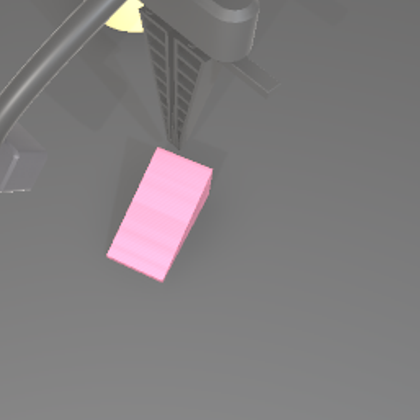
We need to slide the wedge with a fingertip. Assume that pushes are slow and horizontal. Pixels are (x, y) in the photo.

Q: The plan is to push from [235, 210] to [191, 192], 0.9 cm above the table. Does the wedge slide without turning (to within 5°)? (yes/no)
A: no

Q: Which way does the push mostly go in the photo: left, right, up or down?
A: left
